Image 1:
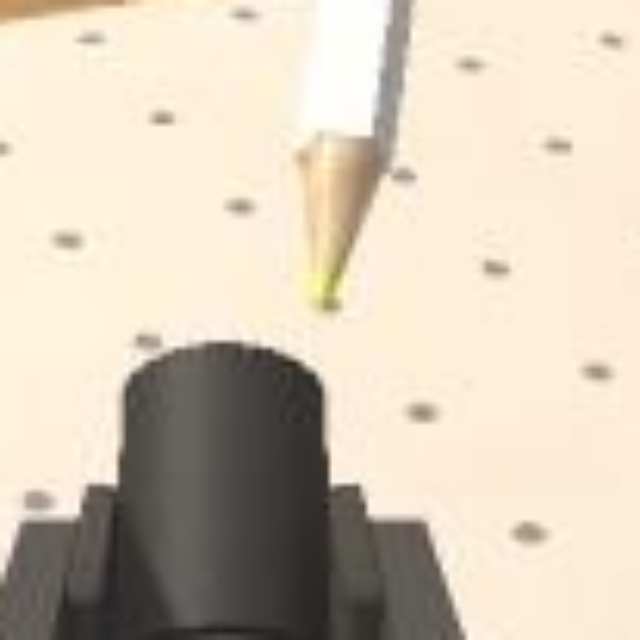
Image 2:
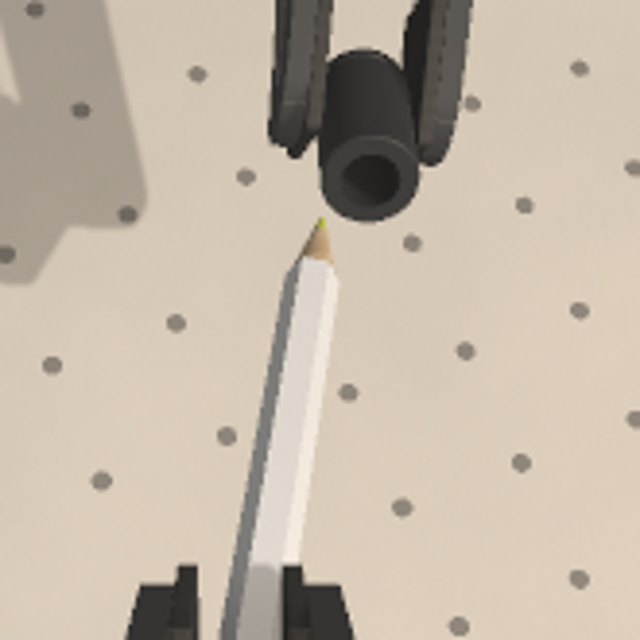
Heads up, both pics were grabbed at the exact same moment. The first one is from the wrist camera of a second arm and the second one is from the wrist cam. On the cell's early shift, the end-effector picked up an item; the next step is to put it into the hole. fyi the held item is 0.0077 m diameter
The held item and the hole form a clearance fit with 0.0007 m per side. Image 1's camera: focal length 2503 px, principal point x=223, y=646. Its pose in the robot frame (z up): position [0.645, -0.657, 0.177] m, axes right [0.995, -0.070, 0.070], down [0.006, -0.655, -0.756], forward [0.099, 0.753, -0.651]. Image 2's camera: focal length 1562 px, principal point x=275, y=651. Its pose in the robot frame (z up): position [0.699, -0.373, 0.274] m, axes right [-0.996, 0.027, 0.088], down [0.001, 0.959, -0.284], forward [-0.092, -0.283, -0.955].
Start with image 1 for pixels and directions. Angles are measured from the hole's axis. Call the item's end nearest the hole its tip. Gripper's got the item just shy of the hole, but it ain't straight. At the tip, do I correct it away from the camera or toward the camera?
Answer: Away
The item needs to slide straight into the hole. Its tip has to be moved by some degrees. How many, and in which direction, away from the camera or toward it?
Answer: 2 degrees, away from the camera.
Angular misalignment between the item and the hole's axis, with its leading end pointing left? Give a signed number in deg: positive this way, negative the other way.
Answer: 8
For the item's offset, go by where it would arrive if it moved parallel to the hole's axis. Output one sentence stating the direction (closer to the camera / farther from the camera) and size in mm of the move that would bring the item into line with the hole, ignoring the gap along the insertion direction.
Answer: Move it 2.0 mm closer to the camera.
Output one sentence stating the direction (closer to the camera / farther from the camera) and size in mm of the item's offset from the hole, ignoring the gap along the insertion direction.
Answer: The item is 2.0 mm farther from the camera.
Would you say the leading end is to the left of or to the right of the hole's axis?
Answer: right
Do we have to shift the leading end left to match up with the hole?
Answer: yes
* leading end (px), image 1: x=321, y=310
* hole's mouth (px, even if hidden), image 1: x=223, y=395
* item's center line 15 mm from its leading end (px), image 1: x=344, y=153
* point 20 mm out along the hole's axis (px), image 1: x=223, y=171
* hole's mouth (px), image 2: x=370, y=181
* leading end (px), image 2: x=322, y=219
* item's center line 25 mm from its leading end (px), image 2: x=304, y=327
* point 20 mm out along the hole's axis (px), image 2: x=379, y=262
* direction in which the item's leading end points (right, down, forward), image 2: [0.12, -0.77, 0.63]
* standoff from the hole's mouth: 8.6 mm
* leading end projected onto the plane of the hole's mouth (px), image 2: x=319, y=185
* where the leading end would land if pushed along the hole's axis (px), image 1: x=323, y=408
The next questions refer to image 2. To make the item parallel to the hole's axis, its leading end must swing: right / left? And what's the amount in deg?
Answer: 8 degrees left
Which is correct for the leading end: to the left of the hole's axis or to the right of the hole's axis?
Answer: left
